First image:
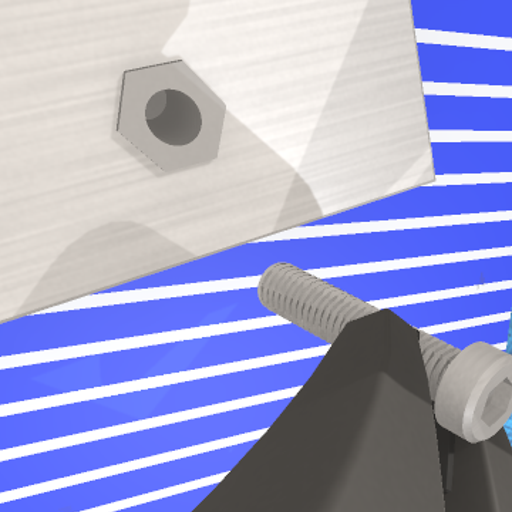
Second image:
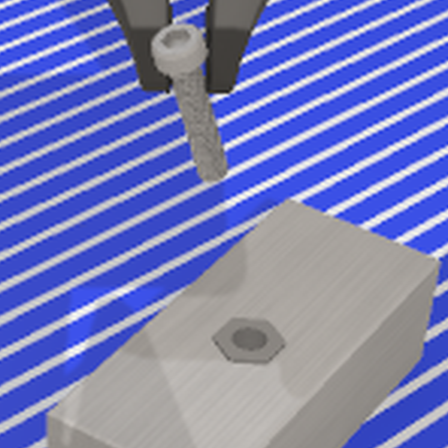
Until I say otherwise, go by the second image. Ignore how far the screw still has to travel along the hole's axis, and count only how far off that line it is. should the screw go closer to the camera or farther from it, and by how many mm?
closer to the camera, 7.3 mm
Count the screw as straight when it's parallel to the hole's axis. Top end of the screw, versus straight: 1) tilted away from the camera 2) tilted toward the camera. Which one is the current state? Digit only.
2
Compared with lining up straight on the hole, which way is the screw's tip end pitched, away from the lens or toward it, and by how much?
Away from the lens, 11°
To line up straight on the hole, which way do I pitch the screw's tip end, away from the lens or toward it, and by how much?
Toward the lens, 11°
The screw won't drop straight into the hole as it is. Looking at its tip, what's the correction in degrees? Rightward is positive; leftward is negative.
-15°
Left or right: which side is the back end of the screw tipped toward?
Left
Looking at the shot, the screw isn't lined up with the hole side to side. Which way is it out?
Left
